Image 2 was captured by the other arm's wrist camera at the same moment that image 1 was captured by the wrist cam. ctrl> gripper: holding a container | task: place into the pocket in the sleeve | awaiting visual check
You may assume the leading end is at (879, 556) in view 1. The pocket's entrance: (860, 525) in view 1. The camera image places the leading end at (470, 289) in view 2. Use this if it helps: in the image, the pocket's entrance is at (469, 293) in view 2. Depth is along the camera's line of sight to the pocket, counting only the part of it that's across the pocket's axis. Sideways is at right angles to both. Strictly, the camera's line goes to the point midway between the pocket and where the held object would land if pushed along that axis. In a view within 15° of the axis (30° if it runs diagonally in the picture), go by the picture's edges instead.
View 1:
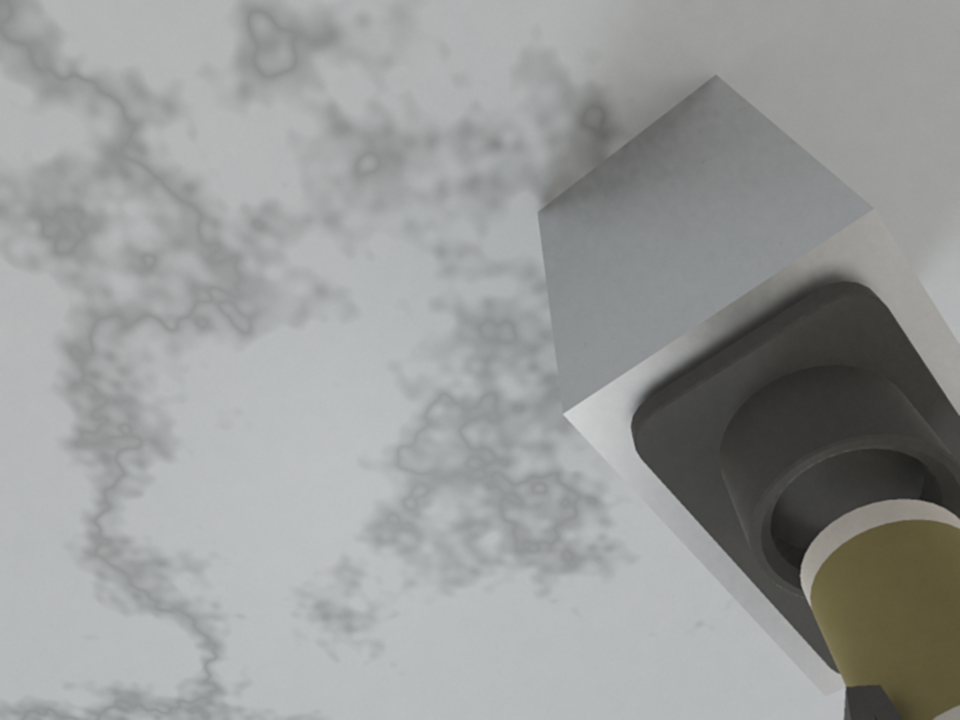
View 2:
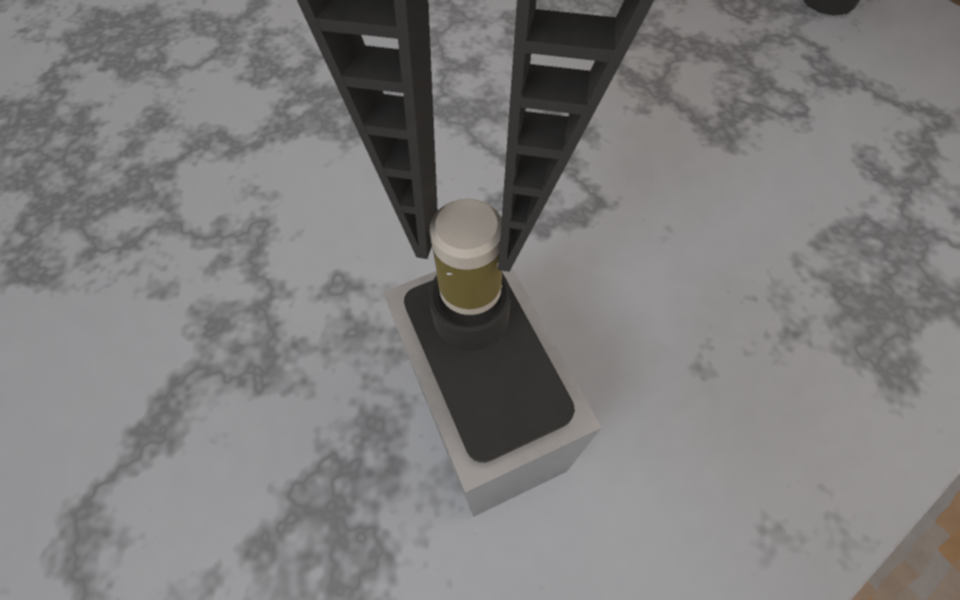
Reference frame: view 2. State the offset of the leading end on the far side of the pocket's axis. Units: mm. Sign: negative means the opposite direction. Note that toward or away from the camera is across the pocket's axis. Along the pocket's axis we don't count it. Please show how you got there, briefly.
View 2: leading end at (470, 289), pocket at (469, 293)
View 1: leading end at (879, 556), pocket at (860, 525)
Let g be the gap along the axis, d the offset away from view 2's camera, and s the offset to the right in view 2
s ≈ 0.5 mm
In view 2 it looks 1.4 mm out along the axis: 0.47 g + 0.88 d = 1.4
In view 1 it looks 4.9 mm out along the axis: 0.72 g - 0.68 d + 0.17 s = 4.9
Solving: g = 5.4 mm, d = -1.3 mm
So: -1.3
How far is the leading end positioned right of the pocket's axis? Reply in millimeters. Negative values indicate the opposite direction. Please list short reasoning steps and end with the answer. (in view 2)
Leading end at (470, 289), pocket at (469, 293)
Gap along the axis ≈ 5.4 mm
Pushed straight in, it lands at (471, 296)
Its miss has a component of 1.3 px right
Scale that way ≈ 2.5 px/mm
Offset = 1.3 / 2.5 = 0.5 mm
So: 0.5
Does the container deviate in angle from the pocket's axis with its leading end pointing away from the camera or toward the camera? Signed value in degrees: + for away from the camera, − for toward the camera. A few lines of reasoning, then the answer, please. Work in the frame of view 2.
If it were straight, the container would be seen about 29° from end-on
It's seen about 30° from end-on
Its back end leans 30 - 29 = 1° away from the camera, so its leading end points toward the camera
So: -1
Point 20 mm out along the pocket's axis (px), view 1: (919, 628)
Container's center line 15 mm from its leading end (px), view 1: (925, 634)
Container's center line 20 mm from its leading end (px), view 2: (468, 261)
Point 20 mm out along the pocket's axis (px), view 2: (467, 267)
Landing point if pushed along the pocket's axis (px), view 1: (865, 531)
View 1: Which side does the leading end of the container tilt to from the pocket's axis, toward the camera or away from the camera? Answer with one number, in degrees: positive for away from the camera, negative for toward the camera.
1
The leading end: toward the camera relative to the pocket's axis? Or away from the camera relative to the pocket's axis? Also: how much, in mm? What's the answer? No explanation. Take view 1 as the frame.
Away, 1.4 mm
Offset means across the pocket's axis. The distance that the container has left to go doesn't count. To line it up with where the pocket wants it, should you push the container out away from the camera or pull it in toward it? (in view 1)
Pull in
